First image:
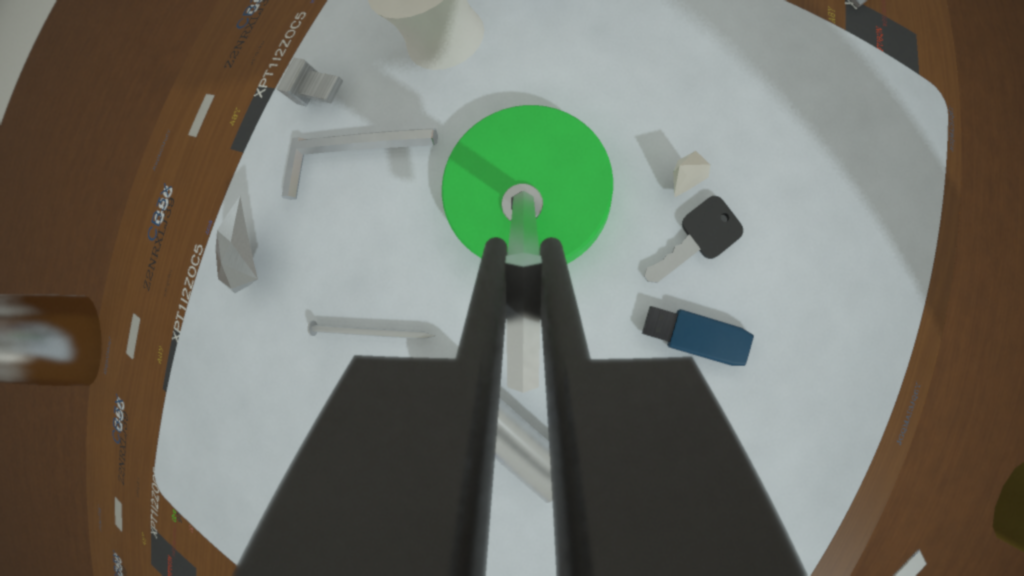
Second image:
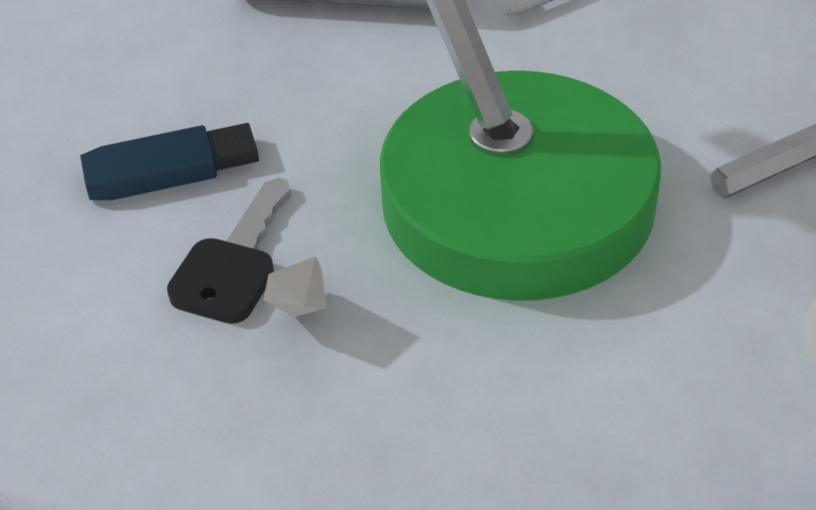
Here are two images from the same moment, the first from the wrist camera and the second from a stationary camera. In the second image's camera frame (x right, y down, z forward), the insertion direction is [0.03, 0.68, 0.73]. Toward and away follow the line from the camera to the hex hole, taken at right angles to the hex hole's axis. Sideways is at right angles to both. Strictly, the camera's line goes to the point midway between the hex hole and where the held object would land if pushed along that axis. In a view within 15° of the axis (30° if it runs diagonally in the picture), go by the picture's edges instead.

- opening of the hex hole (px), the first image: [521, 202]
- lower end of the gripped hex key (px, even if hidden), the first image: [523, 201]
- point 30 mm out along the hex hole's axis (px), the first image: [507, 179]
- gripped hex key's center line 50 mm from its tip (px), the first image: [523, 238]
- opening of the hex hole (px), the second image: [501, 128]
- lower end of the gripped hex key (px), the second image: [496, 121]
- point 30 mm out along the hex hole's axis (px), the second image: [503, 36]
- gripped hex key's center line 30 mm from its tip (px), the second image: [453, 18]
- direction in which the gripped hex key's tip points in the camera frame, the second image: [0.39, 0.82, 0.41]
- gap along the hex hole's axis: 3 mm
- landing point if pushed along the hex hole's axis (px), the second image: [496, 130]
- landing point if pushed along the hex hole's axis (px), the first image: [524, 203]
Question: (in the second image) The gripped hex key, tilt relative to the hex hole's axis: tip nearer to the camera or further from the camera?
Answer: nearer
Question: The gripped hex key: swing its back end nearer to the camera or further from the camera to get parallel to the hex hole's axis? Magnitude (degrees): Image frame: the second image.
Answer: nearer, 19°
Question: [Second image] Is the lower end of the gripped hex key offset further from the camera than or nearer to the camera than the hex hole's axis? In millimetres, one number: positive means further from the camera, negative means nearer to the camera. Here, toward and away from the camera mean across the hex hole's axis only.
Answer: -1
